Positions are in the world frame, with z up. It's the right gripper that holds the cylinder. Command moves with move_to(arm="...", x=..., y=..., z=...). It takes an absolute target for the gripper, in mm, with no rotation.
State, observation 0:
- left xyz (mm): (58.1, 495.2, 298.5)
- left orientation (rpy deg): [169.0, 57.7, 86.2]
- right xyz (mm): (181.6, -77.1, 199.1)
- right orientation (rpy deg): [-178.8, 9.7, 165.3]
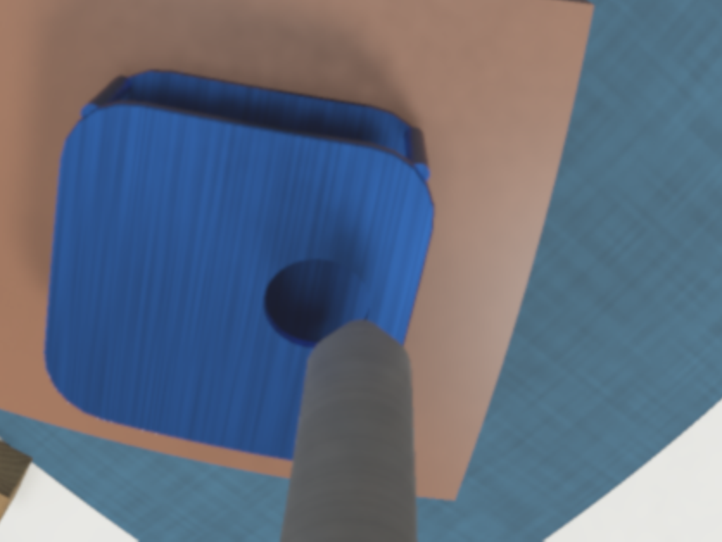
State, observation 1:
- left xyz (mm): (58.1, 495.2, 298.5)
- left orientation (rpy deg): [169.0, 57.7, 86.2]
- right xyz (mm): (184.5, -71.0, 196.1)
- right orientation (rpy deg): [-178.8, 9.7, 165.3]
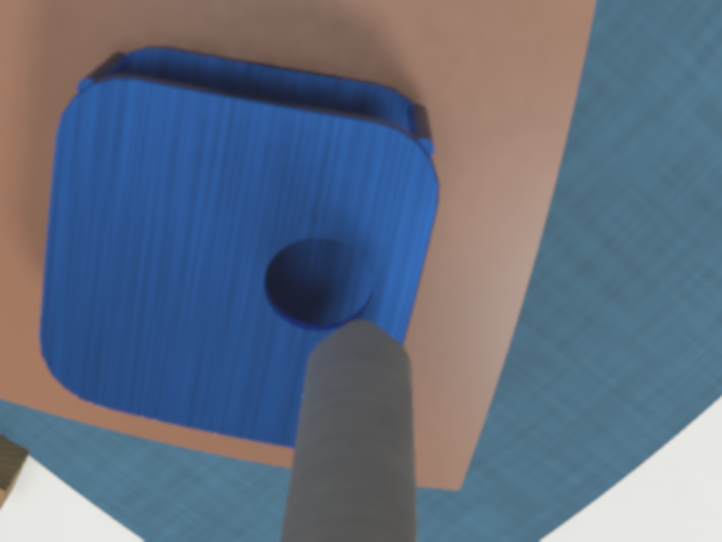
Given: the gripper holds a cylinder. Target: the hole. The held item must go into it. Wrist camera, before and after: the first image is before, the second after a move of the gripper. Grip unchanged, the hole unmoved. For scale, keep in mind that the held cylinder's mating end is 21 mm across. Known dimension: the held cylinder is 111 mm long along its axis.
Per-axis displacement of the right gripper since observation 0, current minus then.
(2.9, 6.1, -3.0)
